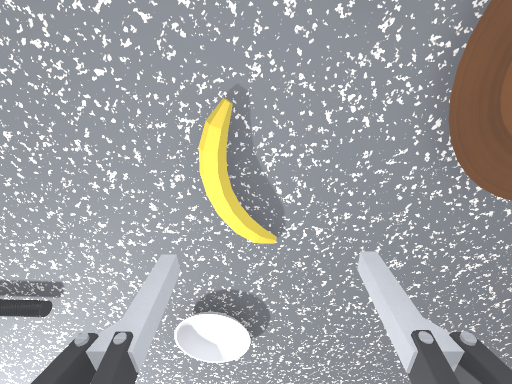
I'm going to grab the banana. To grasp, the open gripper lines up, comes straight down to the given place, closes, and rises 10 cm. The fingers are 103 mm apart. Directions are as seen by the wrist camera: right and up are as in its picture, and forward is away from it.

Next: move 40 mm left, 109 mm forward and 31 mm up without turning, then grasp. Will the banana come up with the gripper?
Yes

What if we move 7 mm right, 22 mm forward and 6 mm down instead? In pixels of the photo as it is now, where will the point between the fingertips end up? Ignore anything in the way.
(276, 262)

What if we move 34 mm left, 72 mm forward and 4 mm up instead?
(224, 233)

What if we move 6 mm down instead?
(267, 273)

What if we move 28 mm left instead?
(217, 262)

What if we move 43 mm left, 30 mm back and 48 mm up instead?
(175, 174)

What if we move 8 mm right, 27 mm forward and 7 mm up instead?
(276, 240)

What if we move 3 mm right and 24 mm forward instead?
(269, 252)

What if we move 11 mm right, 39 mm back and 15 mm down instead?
(297, 325)
